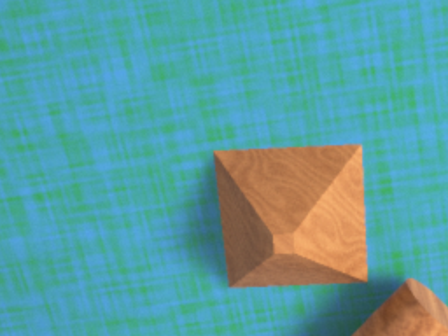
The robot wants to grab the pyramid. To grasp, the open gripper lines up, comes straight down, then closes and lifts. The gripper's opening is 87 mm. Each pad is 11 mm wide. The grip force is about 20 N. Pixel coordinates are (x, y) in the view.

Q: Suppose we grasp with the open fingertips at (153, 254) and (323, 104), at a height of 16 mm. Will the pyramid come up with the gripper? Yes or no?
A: No
